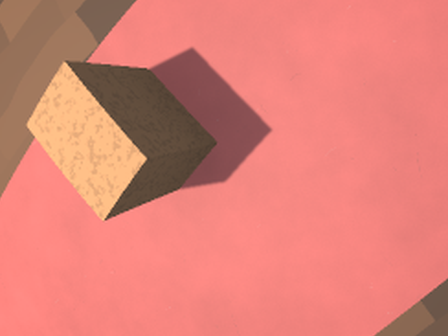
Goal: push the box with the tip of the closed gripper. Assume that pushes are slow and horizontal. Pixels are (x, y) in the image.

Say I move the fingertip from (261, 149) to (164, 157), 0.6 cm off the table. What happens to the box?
It slides, and turns clockwise by about 25° (seen from above).
